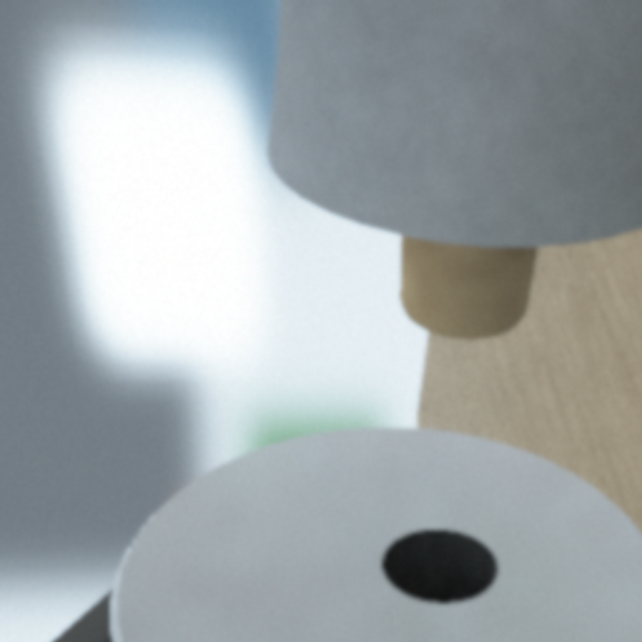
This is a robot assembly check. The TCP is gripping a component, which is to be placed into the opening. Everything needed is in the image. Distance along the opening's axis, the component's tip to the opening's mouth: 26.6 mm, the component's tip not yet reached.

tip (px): [462, 306]
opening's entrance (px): [439, 563]
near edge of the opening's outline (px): [436, 603]
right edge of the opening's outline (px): [498, 568]
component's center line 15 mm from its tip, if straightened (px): [478, 100]
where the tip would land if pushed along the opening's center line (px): [444, 545]

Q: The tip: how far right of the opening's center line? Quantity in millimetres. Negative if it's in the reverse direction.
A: 0.3

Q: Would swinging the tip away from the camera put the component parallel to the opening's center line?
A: no

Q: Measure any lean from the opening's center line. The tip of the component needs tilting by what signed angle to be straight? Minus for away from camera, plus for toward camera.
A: +9.6°

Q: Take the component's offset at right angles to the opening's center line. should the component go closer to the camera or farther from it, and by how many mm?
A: closer to the camera, 3.4 mm
